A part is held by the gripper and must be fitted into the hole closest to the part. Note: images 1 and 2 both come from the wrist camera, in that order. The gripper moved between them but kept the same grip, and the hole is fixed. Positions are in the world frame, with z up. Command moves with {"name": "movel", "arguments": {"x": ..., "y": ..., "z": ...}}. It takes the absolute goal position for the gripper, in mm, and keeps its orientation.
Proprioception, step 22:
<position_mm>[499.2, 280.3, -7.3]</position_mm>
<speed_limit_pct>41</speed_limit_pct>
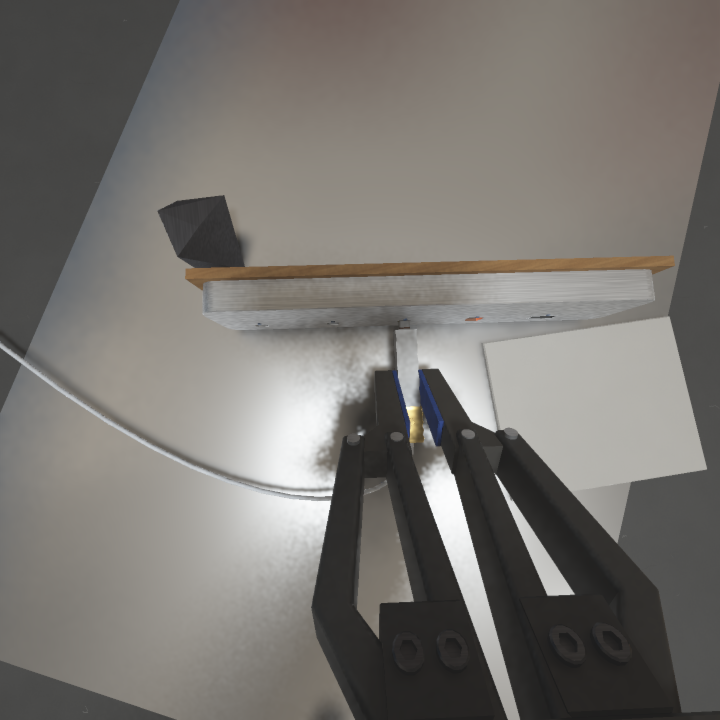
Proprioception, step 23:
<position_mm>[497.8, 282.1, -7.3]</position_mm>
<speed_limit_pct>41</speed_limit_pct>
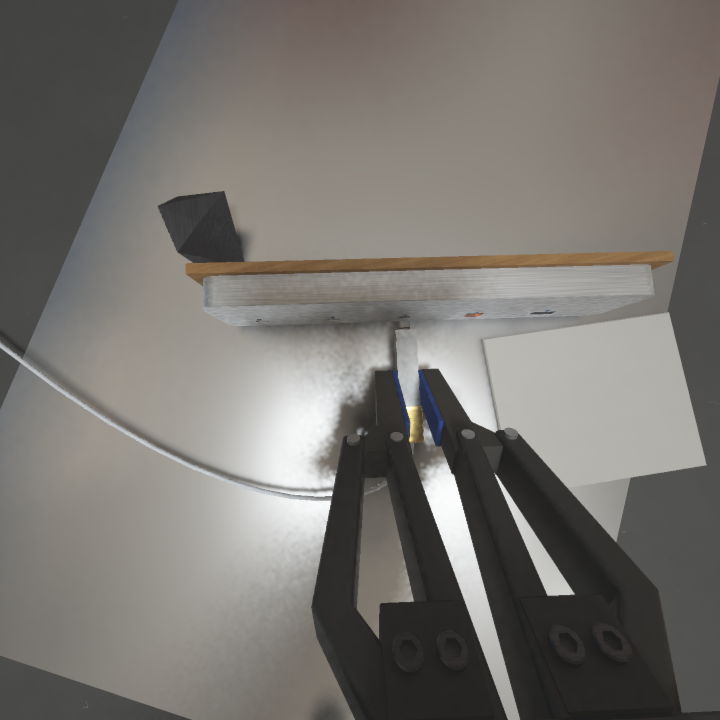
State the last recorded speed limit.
41%
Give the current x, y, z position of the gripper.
[497.8, 282.1, -7.3]
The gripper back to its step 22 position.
{"name": "movel", "arguments": {"x": 499.2, "y": 280.3, "z": -7.3}}
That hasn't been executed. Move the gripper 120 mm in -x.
{"name": "movel", "arguments": {"x": 377.8, "y": 282.1, "z": -7.3}}
